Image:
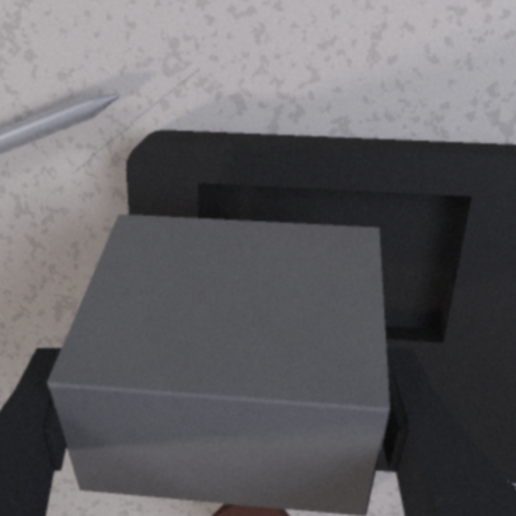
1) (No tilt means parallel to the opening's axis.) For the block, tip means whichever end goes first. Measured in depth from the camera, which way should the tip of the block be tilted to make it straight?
Away from the camera

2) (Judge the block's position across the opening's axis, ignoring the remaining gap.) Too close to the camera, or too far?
Too close.

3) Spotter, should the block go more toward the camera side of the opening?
No

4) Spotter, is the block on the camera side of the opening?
Yes

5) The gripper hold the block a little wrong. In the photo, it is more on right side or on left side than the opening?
Left side
